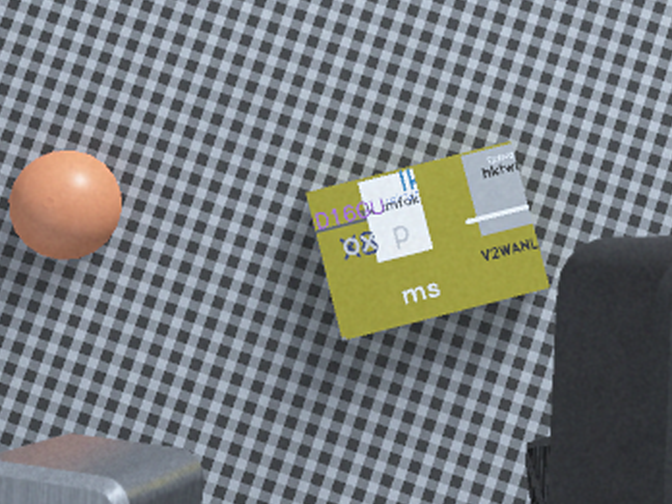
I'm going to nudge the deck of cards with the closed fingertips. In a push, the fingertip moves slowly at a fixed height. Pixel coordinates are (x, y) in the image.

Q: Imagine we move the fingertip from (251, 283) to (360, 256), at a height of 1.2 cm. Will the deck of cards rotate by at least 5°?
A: No.

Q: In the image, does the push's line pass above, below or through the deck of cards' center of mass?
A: Through it

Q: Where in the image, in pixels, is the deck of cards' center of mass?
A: (425, 240)

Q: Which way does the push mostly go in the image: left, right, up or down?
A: right
